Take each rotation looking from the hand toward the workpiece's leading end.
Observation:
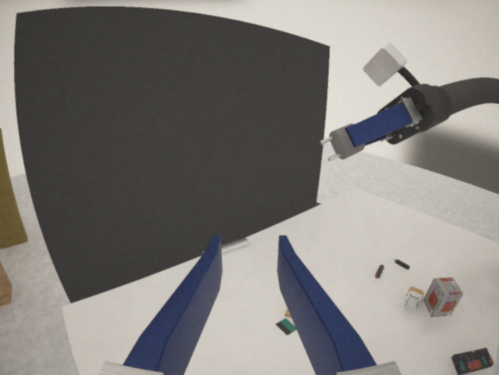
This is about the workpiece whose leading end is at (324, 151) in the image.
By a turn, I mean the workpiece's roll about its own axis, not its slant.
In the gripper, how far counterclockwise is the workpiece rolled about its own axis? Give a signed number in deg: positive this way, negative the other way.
5
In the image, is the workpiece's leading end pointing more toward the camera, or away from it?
Toward
